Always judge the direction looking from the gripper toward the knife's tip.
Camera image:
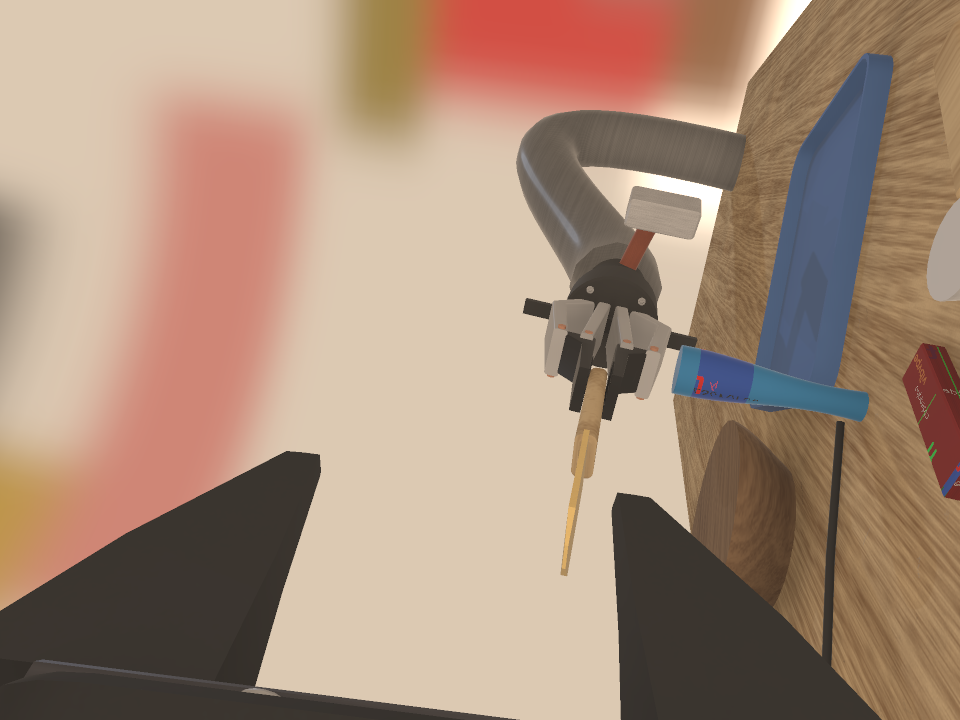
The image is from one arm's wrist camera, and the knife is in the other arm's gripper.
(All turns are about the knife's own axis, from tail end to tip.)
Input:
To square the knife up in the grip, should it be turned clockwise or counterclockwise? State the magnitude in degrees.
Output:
Counterclockwise, 7 degrees

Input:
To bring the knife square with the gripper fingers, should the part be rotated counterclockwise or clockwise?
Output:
Counterclockwise
